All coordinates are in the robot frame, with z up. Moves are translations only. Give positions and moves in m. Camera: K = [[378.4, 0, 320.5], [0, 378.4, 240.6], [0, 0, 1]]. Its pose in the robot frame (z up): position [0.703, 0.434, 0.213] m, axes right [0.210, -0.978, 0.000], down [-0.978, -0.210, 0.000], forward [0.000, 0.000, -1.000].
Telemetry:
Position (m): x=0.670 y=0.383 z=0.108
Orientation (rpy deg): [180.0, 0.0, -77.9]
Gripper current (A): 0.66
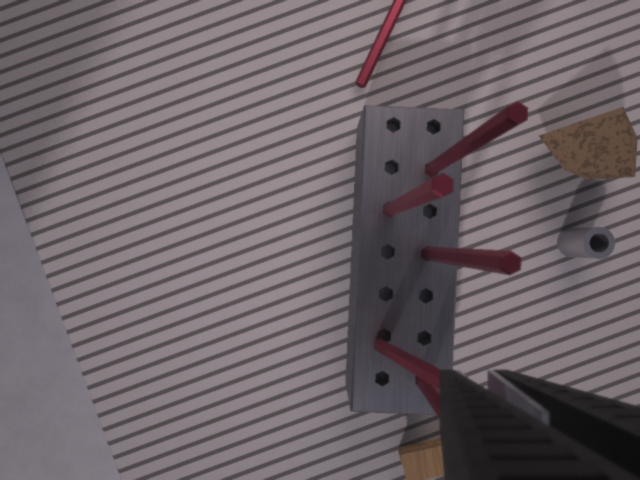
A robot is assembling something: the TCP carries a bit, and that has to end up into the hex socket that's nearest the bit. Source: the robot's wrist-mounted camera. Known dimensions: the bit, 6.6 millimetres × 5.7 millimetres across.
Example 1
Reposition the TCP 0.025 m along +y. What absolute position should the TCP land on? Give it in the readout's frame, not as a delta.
x=0.670 y=0.408 z=0.108

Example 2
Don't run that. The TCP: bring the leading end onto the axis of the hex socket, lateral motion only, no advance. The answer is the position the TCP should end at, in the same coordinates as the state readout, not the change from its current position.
x=0.674 y=0.382 z=0.108
